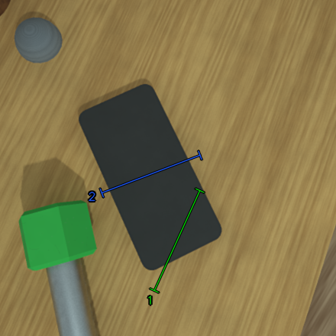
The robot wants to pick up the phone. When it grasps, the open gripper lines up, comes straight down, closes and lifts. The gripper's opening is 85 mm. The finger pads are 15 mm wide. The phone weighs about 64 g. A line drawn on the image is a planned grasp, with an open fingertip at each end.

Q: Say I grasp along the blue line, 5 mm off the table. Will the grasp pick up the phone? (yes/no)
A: yes
